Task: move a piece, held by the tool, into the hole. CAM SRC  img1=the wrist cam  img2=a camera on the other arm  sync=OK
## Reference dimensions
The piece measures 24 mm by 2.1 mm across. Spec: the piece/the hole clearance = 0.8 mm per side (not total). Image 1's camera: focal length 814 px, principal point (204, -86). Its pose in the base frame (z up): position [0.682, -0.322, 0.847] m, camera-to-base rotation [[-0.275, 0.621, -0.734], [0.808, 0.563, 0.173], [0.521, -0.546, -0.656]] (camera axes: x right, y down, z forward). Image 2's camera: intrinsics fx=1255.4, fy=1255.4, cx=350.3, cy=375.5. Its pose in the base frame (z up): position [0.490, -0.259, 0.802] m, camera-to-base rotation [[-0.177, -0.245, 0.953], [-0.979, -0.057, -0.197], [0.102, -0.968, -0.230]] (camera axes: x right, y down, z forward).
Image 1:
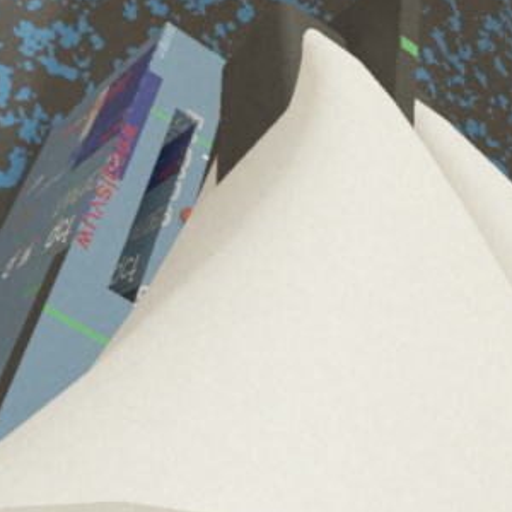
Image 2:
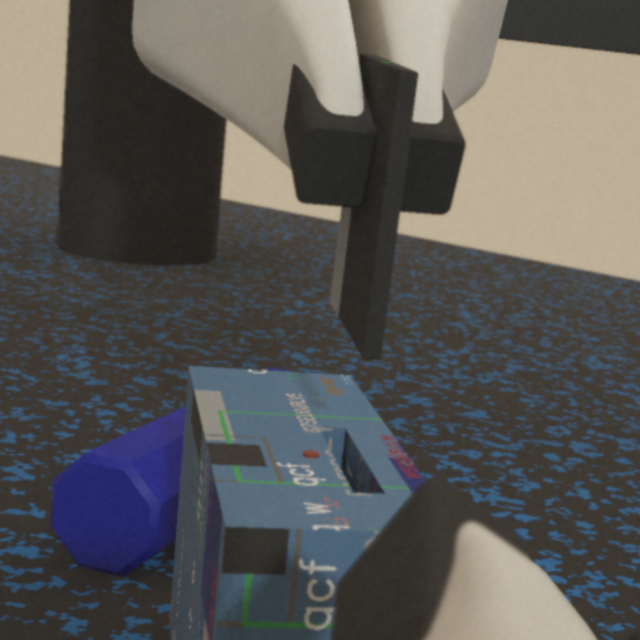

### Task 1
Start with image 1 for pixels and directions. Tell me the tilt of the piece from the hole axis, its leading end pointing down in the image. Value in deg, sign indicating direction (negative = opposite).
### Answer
+3

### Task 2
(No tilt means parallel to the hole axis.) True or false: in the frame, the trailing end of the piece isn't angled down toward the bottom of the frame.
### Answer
True

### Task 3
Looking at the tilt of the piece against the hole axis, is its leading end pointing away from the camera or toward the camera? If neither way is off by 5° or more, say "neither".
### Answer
neither

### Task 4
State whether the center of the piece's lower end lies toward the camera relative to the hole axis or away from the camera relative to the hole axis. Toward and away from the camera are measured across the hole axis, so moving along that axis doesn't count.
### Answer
toward

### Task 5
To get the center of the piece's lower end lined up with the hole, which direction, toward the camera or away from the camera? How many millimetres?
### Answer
away, 4.9 mm

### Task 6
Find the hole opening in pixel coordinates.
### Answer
(157, 197)

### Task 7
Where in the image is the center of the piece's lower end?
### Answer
(204, 201)

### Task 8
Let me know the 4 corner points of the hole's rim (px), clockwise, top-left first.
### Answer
(176, 107), (197, 121), (134, 304), (107, 288)

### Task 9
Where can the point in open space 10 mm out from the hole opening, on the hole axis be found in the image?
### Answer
(198, 169)

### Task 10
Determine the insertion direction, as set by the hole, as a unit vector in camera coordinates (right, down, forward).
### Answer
[-0.52, 0.55, 0.66]

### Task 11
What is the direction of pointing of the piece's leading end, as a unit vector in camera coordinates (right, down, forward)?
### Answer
[-0.54, 0.59, 0.60]

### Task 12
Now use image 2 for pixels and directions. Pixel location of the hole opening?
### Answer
(348, 457)

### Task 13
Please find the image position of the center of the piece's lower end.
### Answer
(353, 330)

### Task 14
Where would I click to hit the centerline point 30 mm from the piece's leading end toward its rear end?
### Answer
(384, 79)

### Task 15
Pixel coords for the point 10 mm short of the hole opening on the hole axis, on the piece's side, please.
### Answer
(357, 376)

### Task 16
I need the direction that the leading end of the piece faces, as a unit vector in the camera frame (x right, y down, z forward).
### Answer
[-0.12, 0.95, 0.30]

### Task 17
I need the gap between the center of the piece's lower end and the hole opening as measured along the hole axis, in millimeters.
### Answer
14.4 mm

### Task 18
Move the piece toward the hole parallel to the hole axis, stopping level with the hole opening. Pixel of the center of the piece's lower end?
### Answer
(341, 443)

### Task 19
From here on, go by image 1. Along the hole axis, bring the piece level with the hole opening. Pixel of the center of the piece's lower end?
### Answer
(140, 239)

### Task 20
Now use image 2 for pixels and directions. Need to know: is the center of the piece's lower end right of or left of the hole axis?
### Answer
left
